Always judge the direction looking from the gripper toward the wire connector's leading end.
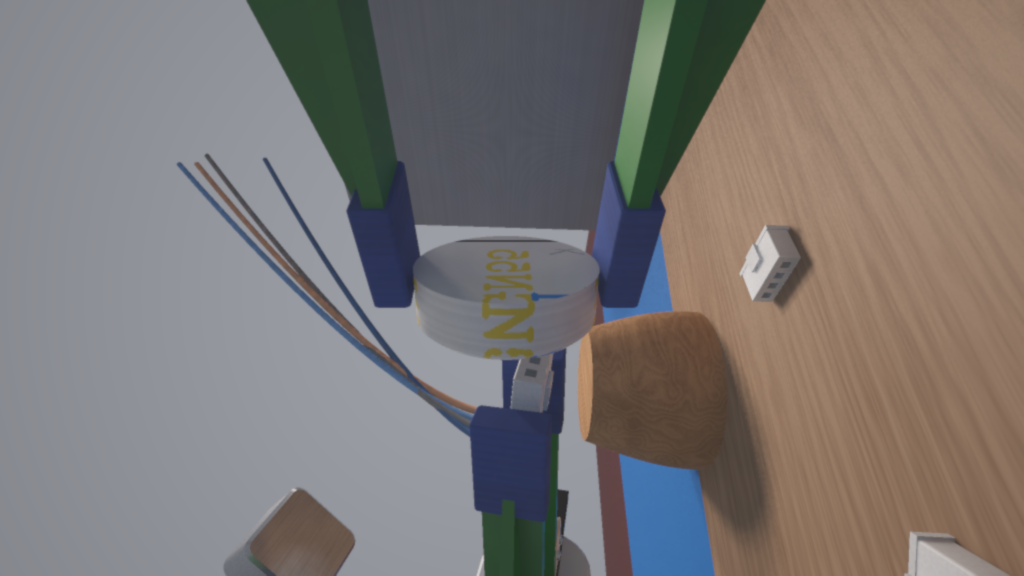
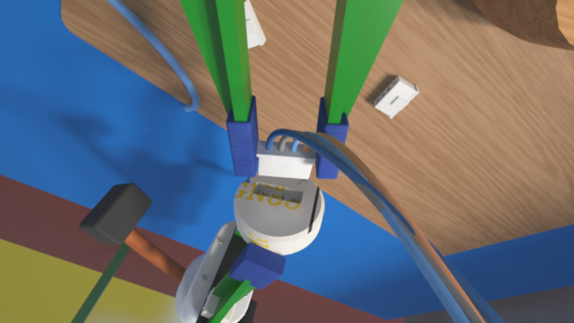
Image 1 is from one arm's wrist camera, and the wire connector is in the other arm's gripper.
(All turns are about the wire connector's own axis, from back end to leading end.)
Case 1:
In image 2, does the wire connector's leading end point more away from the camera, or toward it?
away
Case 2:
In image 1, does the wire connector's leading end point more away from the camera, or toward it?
toward
